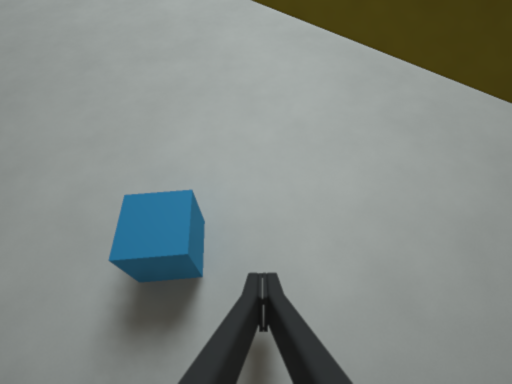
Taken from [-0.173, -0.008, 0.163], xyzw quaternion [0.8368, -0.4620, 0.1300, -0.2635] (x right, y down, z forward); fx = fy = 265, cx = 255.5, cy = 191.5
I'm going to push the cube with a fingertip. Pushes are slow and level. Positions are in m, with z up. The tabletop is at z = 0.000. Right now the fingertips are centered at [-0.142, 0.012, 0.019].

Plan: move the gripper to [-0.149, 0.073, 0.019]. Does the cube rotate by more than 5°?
Yes.
